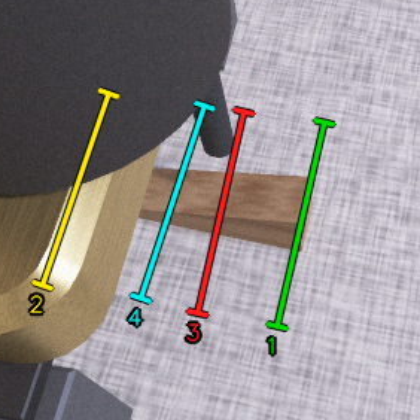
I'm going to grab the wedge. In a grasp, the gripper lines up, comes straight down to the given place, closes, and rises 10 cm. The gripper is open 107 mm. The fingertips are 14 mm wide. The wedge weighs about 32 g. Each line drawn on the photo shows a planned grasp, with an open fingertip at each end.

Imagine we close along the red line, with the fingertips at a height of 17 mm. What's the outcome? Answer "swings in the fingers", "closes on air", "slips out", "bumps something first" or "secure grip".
secure grip
